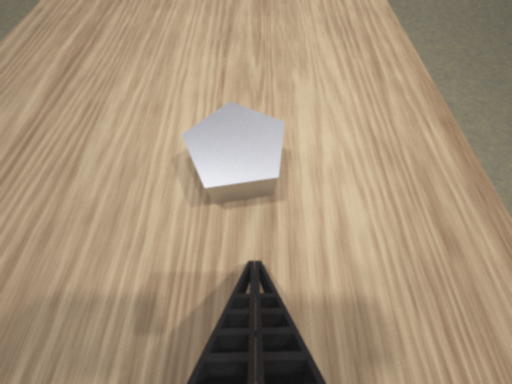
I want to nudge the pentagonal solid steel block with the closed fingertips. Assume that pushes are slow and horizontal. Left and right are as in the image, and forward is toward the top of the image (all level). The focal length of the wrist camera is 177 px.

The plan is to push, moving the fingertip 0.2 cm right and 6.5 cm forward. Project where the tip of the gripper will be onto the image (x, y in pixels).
[258, 175]

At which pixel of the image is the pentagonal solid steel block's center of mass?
[238, 154]

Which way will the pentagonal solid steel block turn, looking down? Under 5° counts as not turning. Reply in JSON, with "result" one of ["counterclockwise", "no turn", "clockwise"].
{"result": "counterclockwise"}

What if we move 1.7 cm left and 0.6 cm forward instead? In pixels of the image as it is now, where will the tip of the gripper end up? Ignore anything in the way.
[228, 258]
